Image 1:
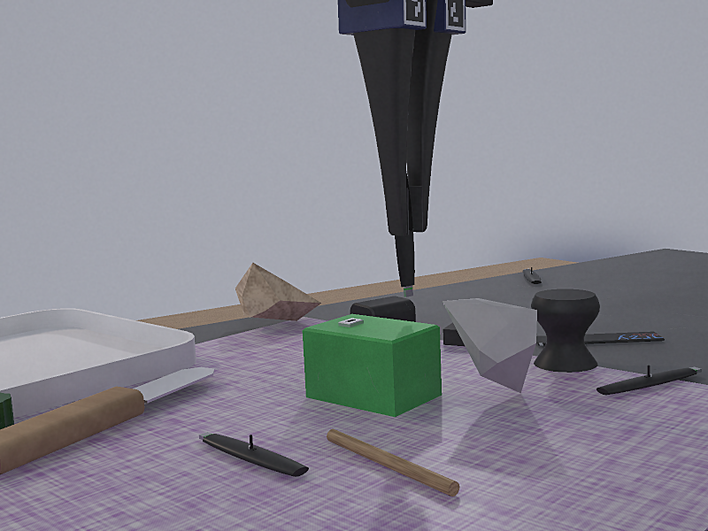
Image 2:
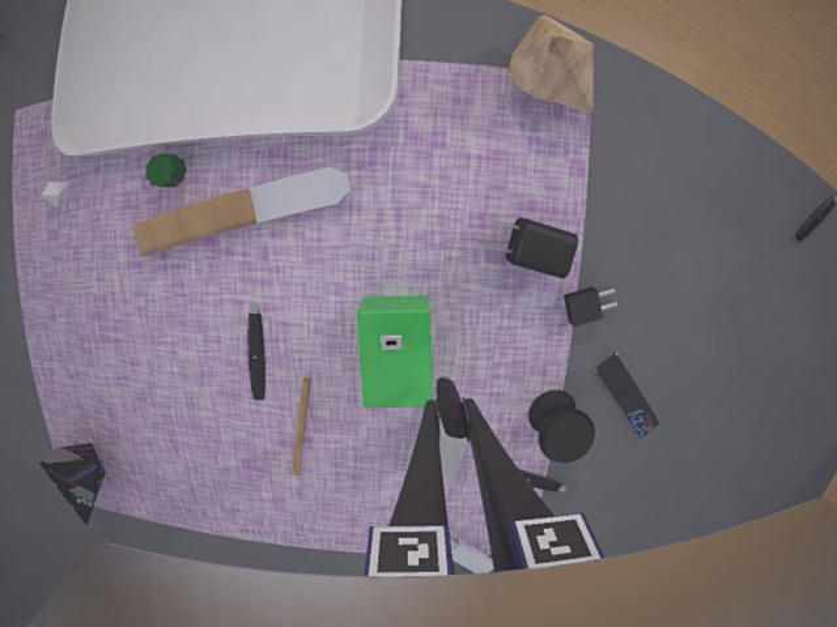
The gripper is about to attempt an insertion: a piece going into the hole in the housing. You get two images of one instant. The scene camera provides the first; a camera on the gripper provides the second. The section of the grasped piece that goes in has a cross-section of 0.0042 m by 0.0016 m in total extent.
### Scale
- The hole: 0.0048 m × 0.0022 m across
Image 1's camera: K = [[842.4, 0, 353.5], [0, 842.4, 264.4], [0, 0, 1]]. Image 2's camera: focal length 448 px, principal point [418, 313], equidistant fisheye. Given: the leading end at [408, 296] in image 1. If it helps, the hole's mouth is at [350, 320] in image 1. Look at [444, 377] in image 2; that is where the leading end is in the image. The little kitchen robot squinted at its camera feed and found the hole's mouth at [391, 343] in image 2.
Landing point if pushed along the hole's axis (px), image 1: [409, 313]
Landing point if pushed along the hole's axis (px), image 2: [443, 370]
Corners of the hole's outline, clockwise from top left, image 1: [345, 321], [352, 319], [356, 319], [349, 321]

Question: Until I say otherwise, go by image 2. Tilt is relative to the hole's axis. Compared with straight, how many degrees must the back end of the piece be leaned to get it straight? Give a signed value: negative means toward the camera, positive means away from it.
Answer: +2.7°

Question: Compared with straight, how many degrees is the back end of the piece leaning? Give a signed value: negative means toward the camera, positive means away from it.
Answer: -2.7°

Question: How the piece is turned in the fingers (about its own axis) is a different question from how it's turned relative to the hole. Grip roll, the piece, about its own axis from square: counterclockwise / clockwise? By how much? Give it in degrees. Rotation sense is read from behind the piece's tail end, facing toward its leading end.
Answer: Can't tell exactly from this view: probably between 27.0° clockwise and 8.0° counterclockwise. A closer look or another angle would help.

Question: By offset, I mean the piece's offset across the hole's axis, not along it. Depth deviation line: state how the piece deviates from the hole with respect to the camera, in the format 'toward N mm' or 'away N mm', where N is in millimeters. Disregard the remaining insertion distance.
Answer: away 15 mm
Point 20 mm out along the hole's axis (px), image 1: [348, 277]

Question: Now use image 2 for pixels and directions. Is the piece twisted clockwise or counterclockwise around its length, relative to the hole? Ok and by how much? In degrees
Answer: Unclear from this view: probably between 26.0° clockwise and 9.0° counterclockwise. A closer look or another angle would help.
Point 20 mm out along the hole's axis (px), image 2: [389, 357]
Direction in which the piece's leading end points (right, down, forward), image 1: [0.08, 0.99, 0.12]

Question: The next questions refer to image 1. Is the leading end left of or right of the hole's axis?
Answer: Right

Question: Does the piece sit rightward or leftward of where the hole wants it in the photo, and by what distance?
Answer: Rightward, 27 mm

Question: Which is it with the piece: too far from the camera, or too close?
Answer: Too far from the camera, 10 mm.
